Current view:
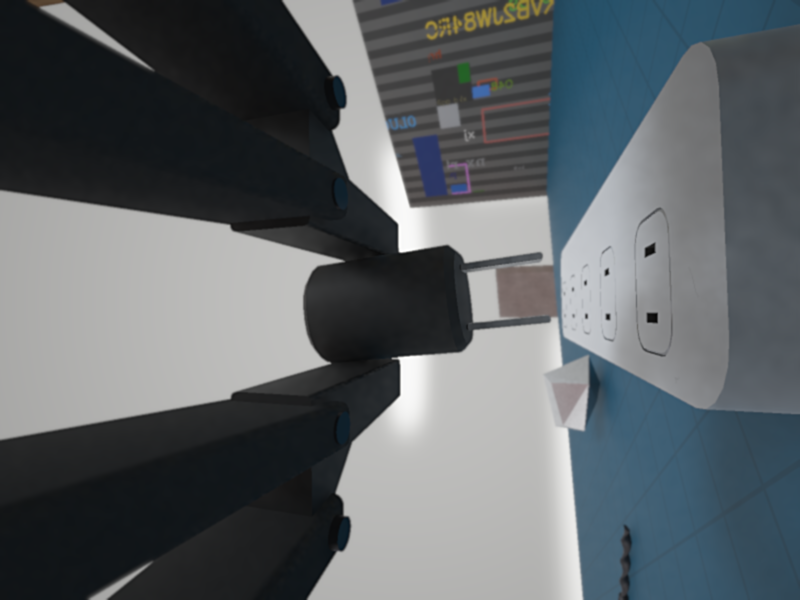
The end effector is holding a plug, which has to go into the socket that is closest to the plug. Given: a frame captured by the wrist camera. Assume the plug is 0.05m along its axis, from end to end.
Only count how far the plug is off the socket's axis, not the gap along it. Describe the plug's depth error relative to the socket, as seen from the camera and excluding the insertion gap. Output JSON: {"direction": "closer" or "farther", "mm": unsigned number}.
{"direction": "farther", "mm": 1.4}
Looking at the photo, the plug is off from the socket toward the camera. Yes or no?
No
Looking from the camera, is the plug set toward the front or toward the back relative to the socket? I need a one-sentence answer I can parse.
It is set toward the back.
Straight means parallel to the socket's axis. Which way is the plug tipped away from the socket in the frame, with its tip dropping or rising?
rising
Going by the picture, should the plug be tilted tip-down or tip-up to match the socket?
tip-down
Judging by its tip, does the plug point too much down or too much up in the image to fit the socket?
up
